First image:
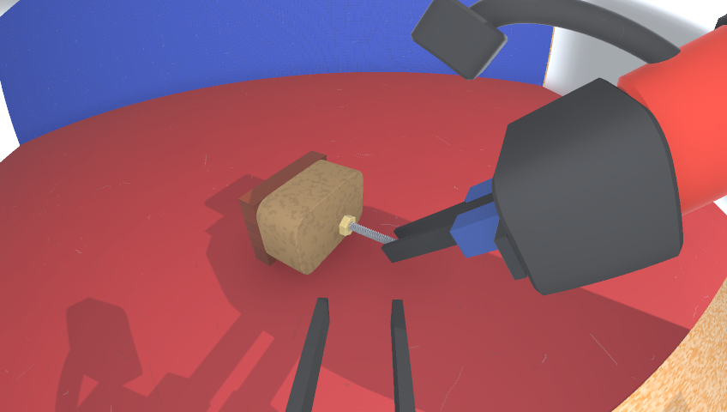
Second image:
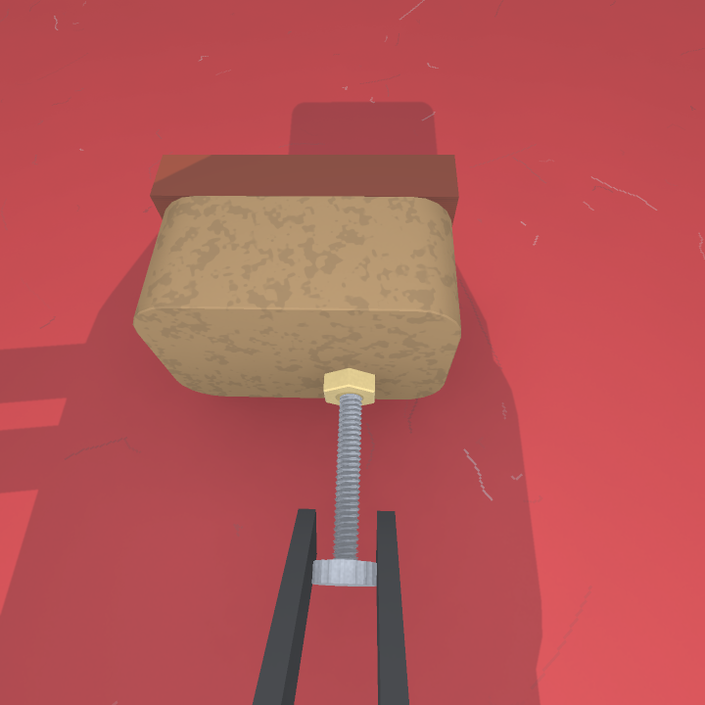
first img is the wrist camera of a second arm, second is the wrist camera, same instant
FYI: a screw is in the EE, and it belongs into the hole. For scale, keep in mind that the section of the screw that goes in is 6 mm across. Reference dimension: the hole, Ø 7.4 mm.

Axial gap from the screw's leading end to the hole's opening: 0.2 mm
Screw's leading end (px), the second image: (350, 397)
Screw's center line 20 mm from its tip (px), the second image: (348, 474)
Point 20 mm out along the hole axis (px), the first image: (376, 236)
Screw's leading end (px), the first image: (351, 225)
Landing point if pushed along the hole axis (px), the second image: (350, 397)
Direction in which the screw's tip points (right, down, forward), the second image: [0.03, -0.88, 0.47]
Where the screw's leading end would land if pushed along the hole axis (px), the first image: (350, 225)
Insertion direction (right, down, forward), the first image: [-0.87, -0.31, 0.39]
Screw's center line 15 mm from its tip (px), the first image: (370, 233)
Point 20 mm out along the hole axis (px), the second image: (346, 474)
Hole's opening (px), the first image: (350, 226)
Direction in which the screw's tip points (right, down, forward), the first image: [-0.87, -0.32, 0.39]
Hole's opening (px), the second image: (349, 397)
